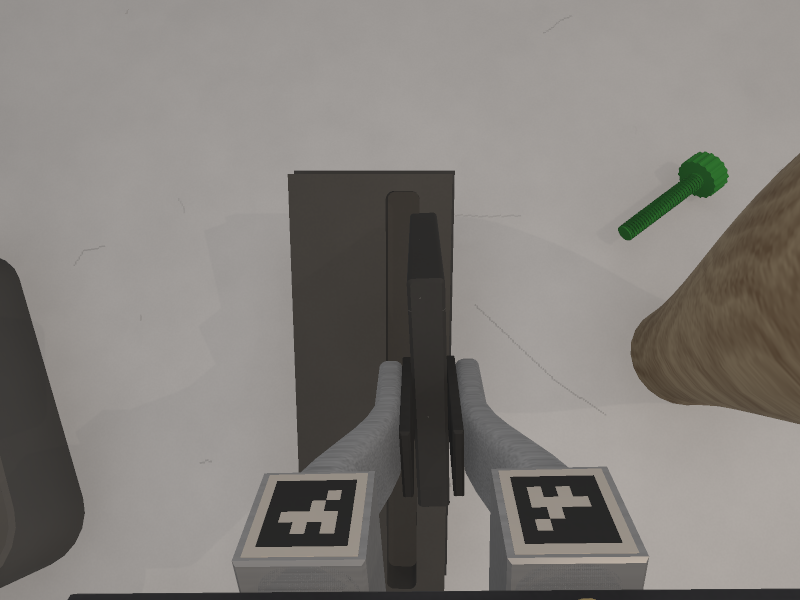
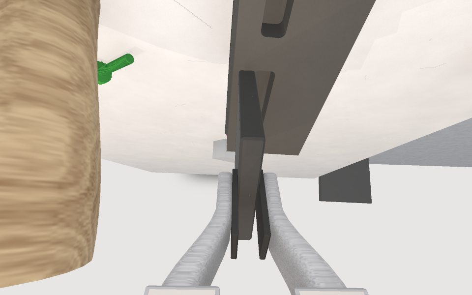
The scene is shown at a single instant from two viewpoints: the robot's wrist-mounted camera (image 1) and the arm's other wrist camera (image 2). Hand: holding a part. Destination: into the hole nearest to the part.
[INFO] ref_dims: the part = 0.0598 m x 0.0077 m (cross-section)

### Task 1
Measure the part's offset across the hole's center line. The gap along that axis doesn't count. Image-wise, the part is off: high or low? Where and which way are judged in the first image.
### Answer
Low
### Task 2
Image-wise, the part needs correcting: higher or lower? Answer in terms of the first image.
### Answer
Higher
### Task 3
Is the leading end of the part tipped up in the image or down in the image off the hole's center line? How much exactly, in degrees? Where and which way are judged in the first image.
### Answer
up, 13 degrees
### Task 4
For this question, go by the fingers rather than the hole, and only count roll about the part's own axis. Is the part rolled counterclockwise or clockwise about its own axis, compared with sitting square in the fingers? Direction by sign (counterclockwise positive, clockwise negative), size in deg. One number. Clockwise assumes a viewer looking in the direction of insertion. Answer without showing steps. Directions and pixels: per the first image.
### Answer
0
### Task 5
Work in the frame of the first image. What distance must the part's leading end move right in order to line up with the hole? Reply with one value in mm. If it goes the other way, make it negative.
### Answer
-7.8
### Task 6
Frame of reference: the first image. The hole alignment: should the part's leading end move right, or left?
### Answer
left
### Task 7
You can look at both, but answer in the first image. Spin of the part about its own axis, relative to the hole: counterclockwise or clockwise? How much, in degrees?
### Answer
counterclockwise, 3 degrees
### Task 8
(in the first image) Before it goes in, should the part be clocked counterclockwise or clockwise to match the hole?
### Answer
clockwise
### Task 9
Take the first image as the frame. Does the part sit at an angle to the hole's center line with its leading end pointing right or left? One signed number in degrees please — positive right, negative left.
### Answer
0
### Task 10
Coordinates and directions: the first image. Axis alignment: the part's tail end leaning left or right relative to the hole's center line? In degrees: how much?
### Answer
0 degrees
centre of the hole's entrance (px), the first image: (402, 289)
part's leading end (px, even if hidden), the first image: (426, 307)
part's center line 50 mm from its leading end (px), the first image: (430, 397)
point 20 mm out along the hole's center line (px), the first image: (400, 300)
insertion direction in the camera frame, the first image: [0.04, -0.19, 0.98]
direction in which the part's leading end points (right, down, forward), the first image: [0.04, -0.41, 0.91]
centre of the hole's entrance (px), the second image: (255, 116)
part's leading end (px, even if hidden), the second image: (243, 122)
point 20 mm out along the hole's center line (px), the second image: (257, 142)
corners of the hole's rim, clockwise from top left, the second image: (254, 70), (276, 71), (256, 148), (241, 147)
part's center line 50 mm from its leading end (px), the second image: (246, 193)
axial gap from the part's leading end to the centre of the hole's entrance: 9.5 mm
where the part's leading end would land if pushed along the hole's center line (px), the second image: (243, 110)
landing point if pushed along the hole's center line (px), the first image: (426, 301)
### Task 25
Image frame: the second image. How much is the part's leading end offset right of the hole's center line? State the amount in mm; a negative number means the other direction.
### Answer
-7.2
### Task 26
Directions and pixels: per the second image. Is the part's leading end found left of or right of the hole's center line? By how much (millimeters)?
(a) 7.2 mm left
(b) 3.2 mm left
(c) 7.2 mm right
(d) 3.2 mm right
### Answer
a
